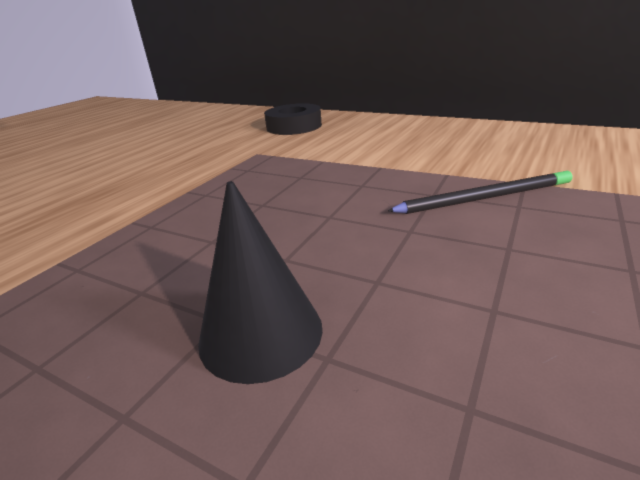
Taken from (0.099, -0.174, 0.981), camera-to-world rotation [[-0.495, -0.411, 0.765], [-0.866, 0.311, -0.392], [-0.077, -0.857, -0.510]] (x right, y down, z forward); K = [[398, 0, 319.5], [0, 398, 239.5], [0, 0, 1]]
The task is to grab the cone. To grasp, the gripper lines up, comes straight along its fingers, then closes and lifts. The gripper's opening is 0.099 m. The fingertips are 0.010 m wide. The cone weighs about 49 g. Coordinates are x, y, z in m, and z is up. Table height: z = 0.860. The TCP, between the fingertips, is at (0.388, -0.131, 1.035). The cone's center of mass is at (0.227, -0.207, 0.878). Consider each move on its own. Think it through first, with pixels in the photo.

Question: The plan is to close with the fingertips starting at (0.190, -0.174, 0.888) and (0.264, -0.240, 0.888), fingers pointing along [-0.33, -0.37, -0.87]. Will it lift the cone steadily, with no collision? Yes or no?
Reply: Open fingertips: (192, 381) and (285, 221)
Their height above the table: 0.028 m
Way in: clear.
The fingers overlap it by 0.025 m from their tips.
Width at the pads: 0.033 m
Once gripped, the pads press on it about 25° from head-on.
Weight: about 49 g
Center of mass: (254, 300)
The pads can hold that.
Answer: Yes

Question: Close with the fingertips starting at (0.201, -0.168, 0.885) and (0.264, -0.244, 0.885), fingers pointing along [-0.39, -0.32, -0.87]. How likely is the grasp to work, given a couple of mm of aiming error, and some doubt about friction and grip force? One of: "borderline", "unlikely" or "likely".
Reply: Open fingertips: (166, 375) and (294, 225)
Their height above the table: 0.025 m
Way in: clear.
The fingers overlap it by 0.021 m from their tips.
Width at the pads: 0.033 m
Once gripped, the pads press on it about 25° from head-on.
Weight: about 49 g
Center of mass: (254, 300)
The pads can hold that.
Answer: likely

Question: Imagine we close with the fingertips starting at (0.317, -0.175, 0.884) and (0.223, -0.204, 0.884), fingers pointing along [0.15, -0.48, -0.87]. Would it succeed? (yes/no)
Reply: Open fingertips: (137, 227) and (250, 298)
Their height above the table: 0.024 m
Way in: a finger hits the cone at (228, 261).
Answer: no

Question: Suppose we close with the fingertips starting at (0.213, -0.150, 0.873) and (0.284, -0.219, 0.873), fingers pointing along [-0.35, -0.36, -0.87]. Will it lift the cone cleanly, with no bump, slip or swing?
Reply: Open fingertips: (114, 398) and (238, 244)
Their height above the table: 0.013 m
Way in: clear.
Between the pads: nothing. They close 0.006 m short of it.
Answer: No.
